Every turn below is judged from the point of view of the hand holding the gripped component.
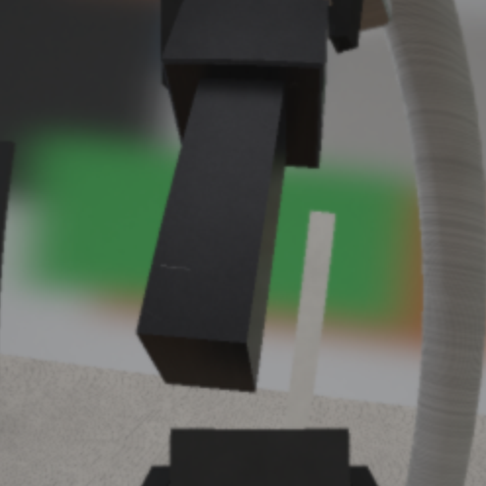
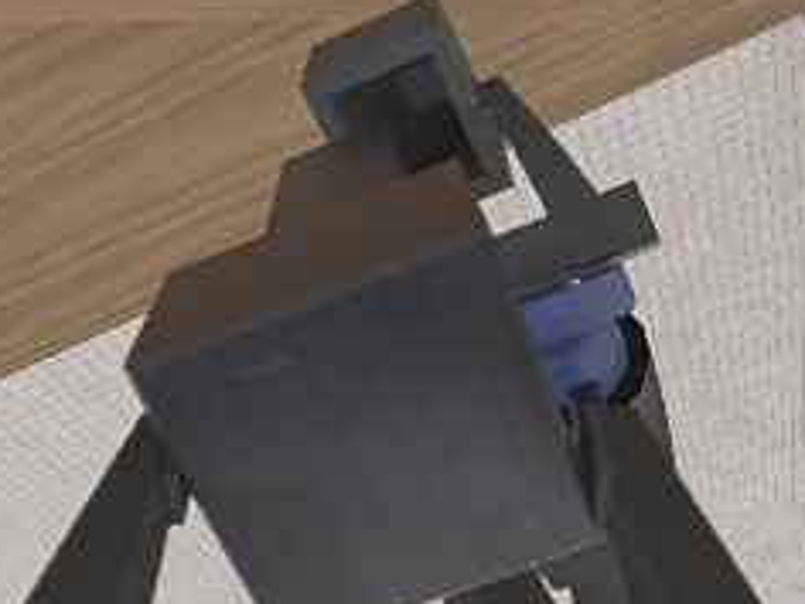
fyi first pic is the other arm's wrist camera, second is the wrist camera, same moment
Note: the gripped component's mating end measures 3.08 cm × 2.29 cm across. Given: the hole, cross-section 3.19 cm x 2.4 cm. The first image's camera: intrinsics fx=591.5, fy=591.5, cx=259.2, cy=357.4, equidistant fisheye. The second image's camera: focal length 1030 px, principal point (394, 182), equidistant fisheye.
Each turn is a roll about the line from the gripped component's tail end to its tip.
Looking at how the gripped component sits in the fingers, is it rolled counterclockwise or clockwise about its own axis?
Counterclockwise
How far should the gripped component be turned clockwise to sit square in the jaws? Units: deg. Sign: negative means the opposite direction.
21
